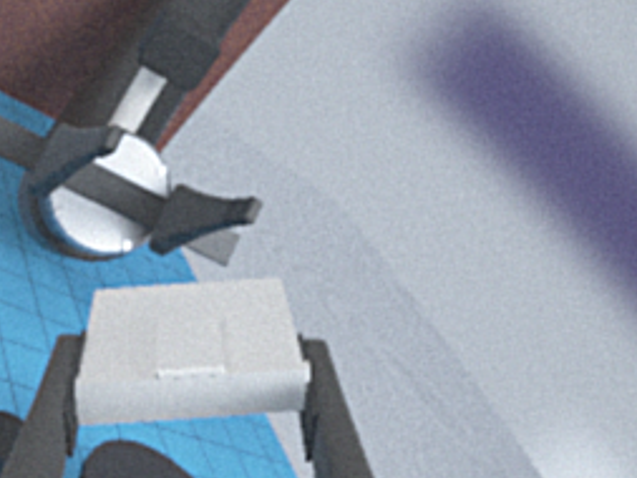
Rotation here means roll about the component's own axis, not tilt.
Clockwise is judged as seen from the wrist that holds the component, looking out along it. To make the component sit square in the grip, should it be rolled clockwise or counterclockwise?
Clockwise
